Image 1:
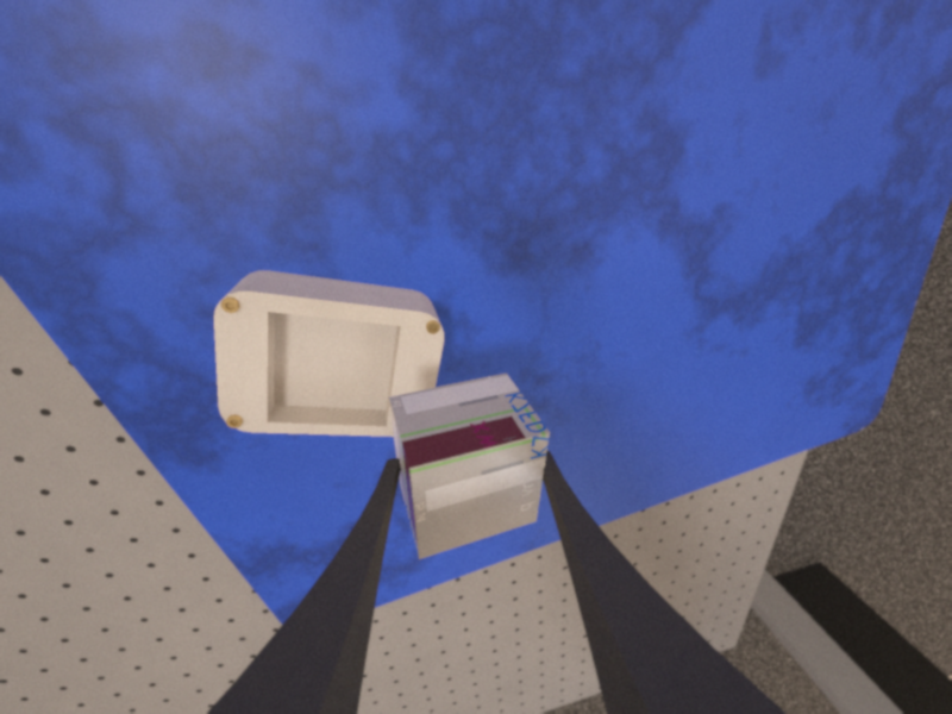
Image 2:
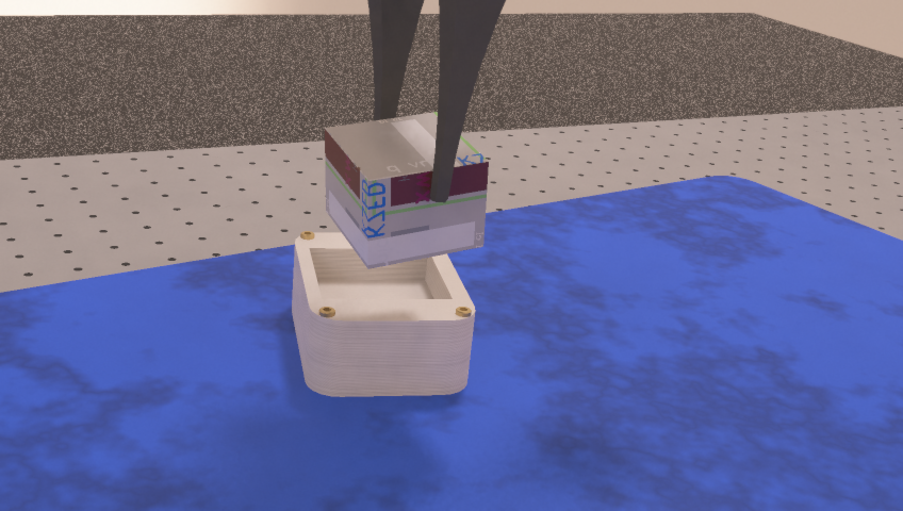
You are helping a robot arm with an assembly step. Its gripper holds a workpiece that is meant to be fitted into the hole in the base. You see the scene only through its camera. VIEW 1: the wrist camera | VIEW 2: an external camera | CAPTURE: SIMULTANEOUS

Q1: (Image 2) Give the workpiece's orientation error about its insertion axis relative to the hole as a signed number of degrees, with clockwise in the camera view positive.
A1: -13°
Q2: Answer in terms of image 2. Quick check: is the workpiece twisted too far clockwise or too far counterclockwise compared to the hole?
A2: counterclockwise
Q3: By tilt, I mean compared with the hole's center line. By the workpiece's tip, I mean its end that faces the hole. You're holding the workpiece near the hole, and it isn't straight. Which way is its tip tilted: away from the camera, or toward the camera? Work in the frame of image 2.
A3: away
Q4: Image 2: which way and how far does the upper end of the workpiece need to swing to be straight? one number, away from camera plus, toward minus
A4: +9°
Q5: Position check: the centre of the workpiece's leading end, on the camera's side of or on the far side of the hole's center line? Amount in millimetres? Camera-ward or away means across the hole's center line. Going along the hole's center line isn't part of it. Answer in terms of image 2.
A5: 41.4 mm to the camera's side
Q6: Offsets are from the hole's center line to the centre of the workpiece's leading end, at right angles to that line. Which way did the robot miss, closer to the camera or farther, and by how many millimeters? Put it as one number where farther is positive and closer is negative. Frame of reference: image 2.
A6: -41.4 mm
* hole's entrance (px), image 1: (333, 374)
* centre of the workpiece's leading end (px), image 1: (450, 429)
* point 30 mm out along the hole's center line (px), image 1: (326, 417)
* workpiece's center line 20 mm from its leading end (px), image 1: (469, 470)
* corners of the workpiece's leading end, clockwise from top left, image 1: (388, 396), (505, 372), (500, 455), (399, 482)
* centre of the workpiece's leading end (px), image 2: (403, 229)
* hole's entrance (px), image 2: (378, 272)
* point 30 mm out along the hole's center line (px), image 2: (384, 197)
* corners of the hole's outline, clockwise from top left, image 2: (309, 248), (428, 249), (452, 298), (321, 298)
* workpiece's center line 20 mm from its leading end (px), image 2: (404, 175)
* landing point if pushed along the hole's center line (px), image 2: (395, 321)
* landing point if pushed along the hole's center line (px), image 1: (437, 383)
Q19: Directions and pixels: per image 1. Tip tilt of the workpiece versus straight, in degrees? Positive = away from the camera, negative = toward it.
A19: -6°
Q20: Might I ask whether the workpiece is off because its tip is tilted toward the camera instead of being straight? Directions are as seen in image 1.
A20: Yes
